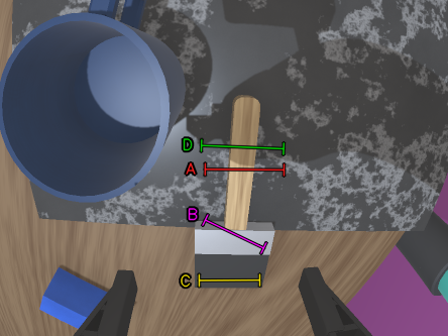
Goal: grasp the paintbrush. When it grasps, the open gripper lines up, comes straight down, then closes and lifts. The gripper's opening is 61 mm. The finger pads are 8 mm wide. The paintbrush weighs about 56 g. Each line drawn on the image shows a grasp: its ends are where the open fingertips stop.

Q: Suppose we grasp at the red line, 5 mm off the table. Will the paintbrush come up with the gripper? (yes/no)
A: yes
